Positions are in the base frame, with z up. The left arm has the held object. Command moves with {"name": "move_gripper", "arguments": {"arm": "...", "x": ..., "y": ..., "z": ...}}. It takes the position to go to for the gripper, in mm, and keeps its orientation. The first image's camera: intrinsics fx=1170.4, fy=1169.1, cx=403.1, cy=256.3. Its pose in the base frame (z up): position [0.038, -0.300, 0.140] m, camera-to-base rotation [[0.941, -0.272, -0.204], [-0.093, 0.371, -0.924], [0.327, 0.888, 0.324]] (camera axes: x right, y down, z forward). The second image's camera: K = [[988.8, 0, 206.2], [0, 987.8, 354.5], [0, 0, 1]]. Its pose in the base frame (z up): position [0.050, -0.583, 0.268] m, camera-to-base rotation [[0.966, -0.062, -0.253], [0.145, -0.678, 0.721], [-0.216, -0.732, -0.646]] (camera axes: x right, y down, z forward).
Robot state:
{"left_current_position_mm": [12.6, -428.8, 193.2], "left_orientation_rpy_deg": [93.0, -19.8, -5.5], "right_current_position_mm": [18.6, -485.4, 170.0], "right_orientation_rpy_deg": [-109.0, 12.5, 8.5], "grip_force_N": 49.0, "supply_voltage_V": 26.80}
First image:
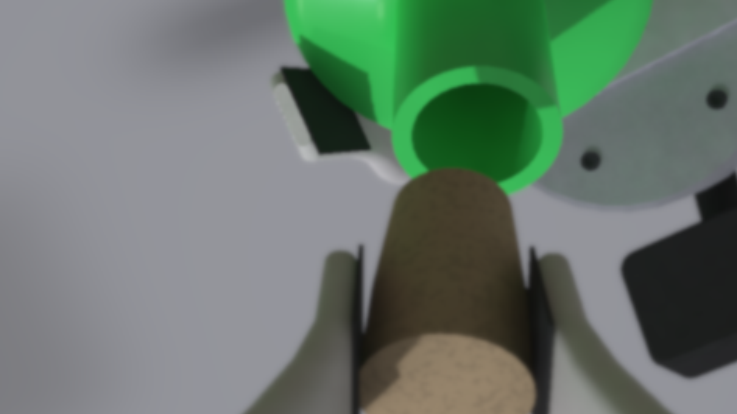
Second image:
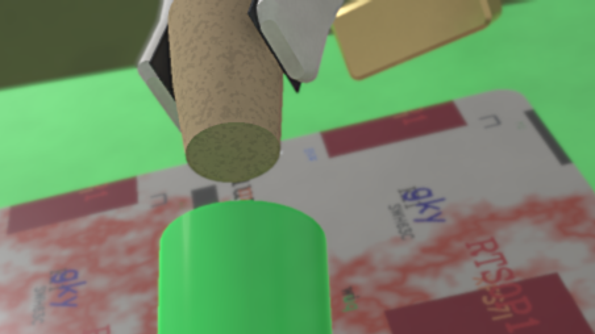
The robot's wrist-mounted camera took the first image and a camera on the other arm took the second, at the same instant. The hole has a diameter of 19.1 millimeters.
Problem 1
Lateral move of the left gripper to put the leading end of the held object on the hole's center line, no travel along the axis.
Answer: {"name": "move_gripper", "arguments": {"arm": "left", "x": 15.2, "y": -430.8, "z": 198.2}}
